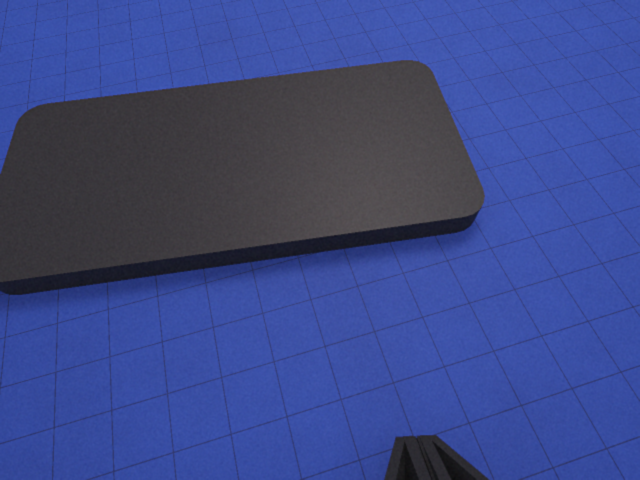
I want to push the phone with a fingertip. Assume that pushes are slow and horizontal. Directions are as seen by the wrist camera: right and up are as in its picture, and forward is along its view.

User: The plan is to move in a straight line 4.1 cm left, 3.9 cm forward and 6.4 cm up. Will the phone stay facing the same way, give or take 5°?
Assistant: Yes.

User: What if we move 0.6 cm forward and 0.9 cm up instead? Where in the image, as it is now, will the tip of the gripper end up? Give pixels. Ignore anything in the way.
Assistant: (410, 407)

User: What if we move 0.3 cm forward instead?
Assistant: (413, 451)

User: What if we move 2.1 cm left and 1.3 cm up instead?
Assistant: (321, 399)
